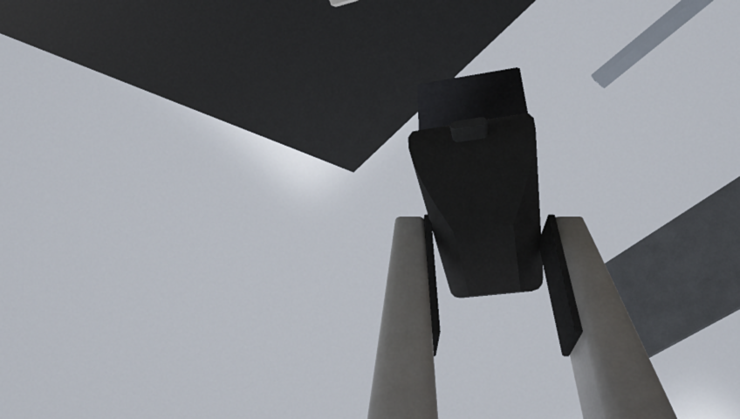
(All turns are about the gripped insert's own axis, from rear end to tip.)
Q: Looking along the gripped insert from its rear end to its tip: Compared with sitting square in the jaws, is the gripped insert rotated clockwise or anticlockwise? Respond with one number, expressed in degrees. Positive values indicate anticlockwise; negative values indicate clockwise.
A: +14
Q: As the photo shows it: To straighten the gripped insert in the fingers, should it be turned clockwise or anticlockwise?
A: Clockwise
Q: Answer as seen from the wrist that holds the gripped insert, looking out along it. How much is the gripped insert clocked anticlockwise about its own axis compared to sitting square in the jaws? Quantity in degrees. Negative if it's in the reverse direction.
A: +14
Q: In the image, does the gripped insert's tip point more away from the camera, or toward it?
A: Away
